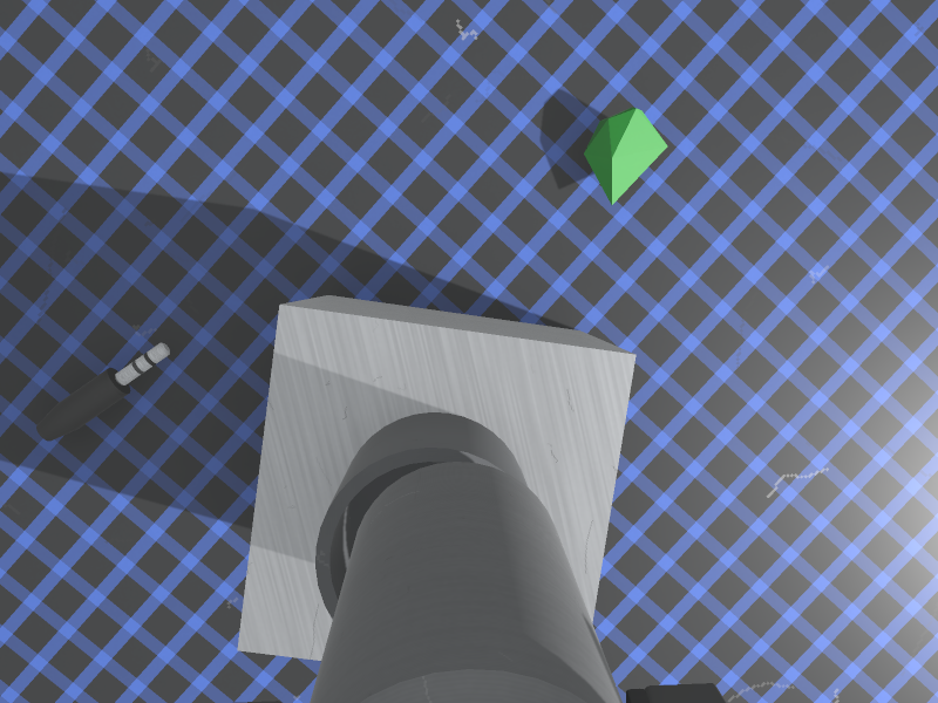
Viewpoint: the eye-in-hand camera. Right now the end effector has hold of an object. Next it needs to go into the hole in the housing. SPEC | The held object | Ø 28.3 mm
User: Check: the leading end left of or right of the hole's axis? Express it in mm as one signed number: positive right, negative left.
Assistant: +3.5
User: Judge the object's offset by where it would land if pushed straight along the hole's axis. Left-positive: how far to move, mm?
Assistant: 3.5 mm
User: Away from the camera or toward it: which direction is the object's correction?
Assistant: Away from the camera.
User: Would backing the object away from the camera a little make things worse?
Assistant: No
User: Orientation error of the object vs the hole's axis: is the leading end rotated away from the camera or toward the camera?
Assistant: toward
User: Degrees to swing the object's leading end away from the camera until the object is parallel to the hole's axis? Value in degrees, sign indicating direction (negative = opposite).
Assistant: +3
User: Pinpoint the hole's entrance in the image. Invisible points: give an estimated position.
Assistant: (432, 561)
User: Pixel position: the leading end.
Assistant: (456, 556)
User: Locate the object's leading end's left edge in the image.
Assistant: (368, 557)
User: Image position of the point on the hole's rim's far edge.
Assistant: (432, 659)
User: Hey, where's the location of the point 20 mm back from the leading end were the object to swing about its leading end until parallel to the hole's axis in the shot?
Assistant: (459, 617)
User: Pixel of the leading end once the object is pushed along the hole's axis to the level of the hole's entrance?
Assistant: (456, 550)
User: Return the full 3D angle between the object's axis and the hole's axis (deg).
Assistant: 3
